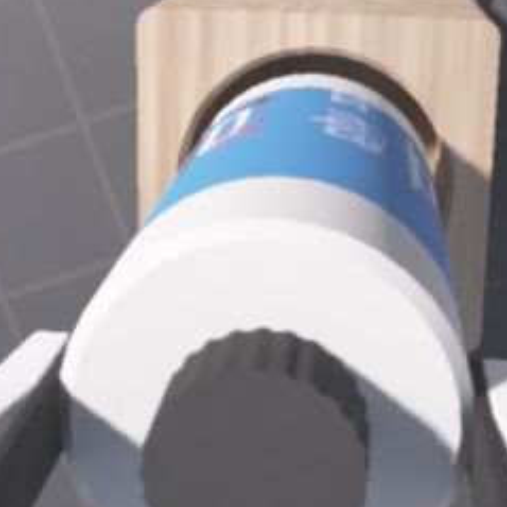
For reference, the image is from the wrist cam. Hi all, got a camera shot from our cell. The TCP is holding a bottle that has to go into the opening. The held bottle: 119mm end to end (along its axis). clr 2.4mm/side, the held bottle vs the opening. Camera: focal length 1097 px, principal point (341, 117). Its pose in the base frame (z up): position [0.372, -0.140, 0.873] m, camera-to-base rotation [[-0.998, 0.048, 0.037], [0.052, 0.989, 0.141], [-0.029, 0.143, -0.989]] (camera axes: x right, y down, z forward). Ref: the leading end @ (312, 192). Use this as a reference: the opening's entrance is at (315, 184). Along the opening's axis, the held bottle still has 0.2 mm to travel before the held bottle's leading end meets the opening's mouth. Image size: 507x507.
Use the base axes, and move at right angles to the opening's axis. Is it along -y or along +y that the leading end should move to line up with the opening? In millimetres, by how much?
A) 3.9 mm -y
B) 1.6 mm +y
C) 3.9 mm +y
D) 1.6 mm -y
D

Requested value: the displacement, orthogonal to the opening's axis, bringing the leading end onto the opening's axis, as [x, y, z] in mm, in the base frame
[-0.7, -1.6, 0.1]

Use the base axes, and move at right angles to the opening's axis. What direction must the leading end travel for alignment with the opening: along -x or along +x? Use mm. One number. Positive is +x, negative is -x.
-0.7

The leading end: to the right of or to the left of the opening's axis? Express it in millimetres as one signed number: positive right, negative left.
-0.3

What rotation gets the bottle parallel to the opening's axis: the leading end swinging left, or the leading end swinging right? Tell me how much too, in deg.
0°

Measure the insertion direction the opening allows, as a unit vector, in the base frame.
[-0.01, -0.07, -1.00]

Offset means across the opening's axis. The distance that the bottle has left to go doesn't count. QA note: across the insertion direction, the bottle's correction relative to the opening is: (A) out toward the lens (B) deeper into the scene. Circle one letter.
A

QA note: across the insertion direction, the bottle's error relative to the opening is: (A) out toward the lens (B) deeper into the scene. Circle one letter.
B

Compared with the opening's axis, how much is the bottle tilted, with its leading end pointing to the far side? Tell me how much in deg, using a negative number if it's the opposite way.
0
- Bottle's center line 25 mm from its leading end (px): (305, 226)
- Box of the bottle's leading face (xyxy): [201, 82, 423, 296]
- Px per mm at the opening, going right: 4.5
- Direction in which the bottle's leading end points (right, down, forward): [0.03, -0.21, 0.98]
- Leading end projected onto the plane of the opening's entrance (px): (312, 191)
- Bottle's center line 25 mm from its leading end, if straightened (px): (305, 227)
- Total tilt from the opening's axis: 0°
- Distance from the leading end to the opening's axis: 1.8 mm
